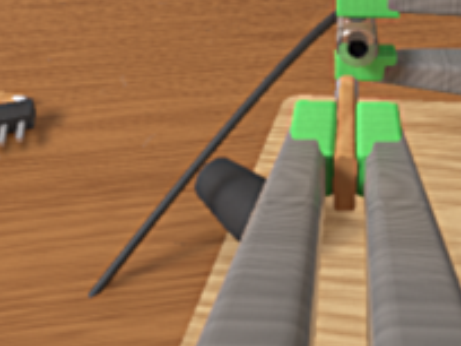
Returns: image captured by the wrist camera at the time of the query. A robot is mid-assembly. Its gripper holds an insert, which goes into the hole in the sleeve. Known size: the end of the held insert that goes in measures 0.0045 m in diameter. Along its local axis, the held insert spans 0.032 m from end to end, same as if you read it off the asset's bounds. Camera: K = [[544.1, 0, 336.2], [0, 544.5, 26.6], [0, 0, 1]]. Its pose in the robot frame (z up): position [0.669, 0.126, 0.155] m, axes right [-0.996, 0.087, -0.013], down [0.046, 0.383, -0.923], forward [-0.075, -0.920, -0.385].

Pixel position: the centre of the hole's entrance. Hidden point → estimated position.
(357, 48)
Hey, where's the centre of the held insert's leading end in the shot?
(347, 84)
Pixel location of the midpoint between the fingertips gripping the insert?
(346, 120)
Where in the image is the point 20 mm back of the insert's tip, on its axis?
(346, 139)
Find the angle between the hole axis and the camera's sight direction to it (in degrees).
25
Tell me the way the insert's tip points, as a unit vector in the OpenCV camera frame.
[0.03, -0.38, 0.92]
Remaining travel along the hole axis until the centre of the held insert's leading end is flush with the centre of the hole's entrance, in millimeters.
18.8 mm
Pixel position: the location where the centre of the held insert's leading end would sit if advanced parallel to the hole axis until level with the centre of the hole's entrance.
(348, 46)
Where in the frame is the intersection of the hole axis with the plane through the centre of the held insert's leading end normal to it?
(358, 87)
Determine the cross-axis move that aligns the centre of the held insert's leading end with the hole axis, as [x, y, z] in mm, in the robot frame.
[-2.2, 0.3, -0.6]
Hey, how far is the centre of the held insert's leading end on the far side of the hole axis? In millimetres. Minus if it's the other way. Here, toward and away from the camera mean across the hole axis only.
-0.6
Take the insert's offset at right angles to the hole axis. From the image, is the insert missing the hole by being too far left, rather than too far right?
Yes
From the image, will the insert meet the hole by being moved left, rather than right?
No
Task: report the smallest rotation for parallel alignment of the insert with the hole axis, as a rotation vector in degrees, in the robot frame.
[0, 0, 0]
